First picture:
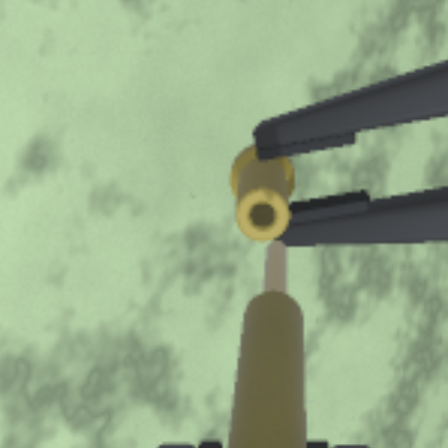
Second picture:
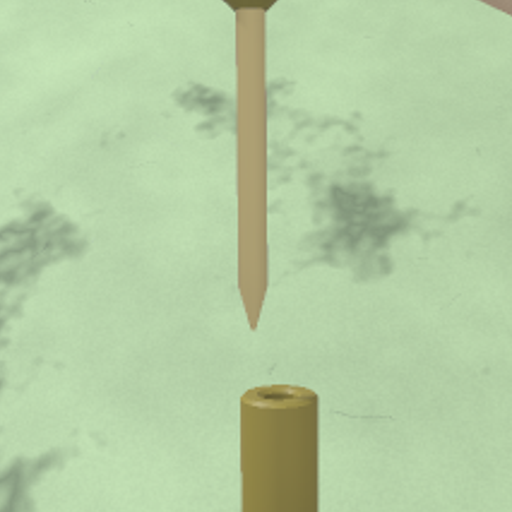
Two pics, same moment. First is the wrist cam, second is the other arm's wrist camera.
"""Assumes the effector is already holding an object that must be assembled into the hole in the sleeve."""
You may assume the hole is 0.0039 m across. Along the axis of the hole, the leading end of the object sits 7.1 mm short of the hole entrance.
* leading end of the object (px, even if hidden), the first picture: (277, 242)
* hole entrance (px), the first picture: (262, 215)
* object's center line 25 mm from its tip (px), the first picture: (274, 294)
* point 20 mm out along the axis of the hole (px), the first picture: (262, 250)
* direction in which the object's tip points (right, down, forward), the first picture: [0.05, -0.08, 1.00]
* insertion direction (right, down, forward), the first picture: [0.02, -0.07, 1.00]
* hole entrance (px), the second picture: (279, 393)
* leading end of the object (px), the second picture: (253, 330)
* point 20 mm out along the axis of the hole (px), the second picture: (277, 205)
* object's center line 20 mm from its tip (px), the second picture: (251, 137)
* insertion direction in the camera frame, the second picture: [0.01, 1.00, 0.07]
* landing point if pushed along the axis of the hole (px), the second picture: (254, 398)
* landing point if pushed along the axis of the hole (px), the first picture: (276, 230)

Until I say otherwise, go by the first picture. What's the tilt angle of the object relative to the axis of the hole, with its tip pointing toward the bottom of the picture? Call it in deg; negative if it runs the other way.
0

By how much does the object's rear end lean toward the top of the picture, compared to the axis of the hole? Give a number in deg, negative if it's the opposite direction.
0

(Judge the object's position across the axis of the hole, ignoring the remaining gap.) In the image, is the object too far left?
No

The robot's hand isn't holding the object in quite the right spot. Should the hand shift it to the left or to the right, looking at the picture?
It should shift it to the left.

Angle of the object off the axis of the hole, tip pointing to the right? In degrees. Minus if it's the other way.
1

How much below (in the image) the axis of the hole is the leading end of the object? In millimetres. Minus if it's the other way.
2.3

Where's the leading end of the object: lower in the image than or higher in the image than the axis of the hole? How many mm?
2.3 mm lower

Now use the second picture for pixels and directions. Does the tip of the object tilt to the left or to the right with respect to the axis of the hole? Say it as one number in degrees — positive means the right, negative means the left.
0

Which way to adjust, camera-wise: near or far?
Far.

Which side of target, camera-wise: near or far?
Near.
